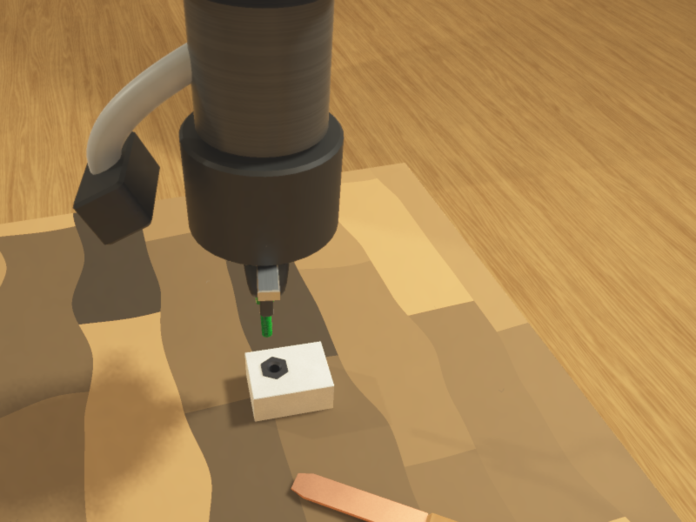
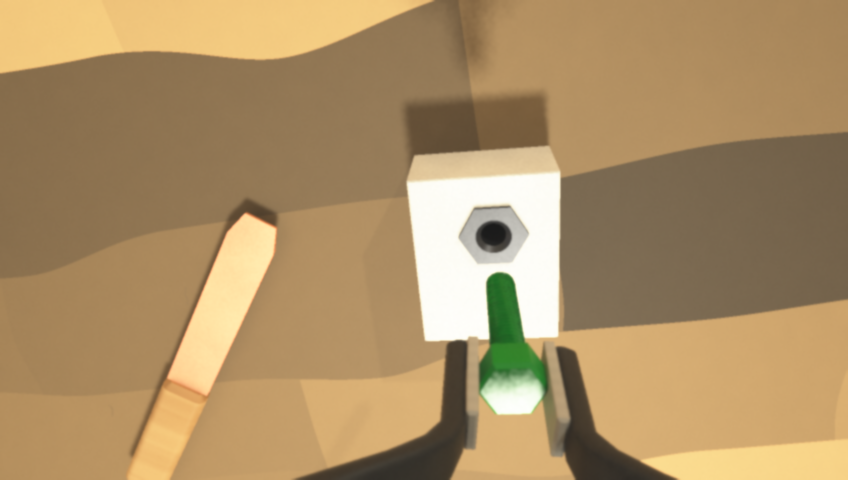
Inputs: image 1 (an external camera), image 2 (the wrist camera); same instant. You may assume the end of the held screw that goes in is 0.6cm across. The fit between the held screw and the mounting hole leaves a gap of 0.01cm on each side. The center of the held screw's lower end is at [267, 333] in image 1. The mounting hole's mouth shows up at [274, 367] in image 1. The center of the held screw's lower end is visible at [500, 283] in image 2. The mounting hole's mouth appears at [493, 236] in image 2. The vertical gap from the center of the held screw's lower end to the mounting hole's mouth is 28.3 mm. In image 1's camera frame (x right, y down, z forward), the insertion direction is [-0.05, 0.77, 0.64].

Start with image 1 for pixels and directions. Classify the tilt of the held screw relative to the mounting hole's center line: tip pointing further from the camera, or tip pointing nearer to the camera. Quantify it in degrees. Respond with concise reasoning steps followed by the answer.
If it were straight, the held screw would be seen about 44° from end-on
It's seen about 45° from end-on
Its rear end leans 45 - 44 = 1° further from the camera, so its tip points nearer to the camera
Final answer: nearer, 1°
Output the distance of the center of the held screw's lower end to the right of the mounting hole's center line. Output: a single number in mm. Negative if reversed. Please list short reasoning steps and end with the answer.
Tip at [267, 333], mounting hole at [274, 367]
Gap along the axis ≈ 28.3 mm
Pushed straight in, it lands at [268, 367]
Its miss has a component of 6.0 px to the left
Scale that way ≈ 1.71 px/mm
Offset = 6.0 / 1.71 = 3.5 mm
Final answer: -3.5
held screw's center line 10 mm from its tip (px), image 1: [266, 321]
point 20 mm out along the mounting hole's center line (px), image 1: [273, 343]
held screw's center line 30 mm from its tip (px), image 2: [512, 384]
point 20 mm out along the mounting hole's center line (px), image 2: [496, 278]
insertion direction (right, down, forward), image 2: [0.08, -0.44, 0.89]
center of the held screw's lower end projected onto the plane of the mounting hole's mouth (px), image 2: [494, 223]
